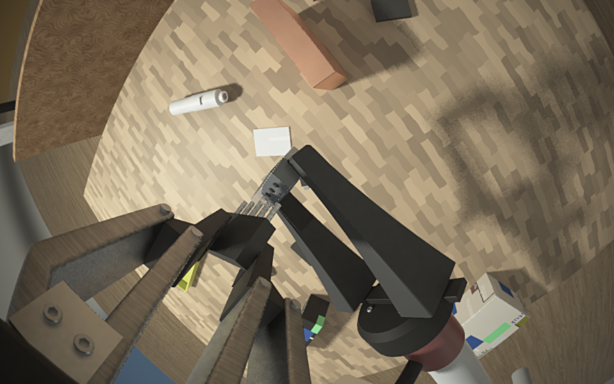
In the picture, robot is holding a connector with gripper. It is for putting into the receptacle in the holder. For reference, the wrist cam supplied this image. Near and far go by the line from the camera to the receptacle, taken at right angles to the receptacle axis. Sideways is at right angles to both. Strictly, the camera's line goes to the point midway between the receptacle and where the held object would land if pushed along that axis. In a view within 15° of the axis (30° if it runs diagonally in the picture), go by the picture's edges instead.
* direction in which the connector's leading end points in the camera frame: [0.49, -0.73, 0.48]
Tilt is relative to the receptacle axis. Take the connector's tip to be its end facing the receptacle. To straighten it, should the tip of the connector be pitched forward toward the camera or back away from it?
The tip should be pitched back away from the camera.
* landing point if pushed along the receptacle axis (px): (271, 189)
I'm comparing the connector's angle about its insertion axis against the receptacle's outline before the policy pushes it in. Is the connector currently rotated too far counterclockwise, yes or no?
No.
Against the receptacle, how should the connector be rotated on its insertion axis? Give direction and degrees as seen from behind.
Anticlockwise 28°
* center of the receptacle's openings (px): (268, 195)
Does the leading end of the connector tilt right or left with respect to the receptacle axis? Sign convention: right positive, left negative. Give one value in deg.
-3
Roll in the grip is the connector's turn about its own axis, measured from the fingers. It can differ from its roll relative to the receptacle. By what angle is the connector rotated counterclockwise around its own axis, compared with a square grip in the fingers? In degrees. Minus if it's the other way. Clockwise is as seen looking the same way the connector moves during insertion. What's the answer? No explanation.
-28
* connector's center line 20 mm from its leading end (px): (240, 230)
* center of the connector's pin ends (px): (260, 203)
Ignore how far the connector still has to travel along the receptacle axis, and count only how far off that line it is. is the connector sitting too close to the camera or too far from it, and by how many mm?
too close to the camera, 8.7 mm
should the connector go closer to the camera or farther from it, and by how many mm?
farther from the camera, 8.7 mm
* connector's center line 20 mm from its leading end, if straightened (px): (239, 229)
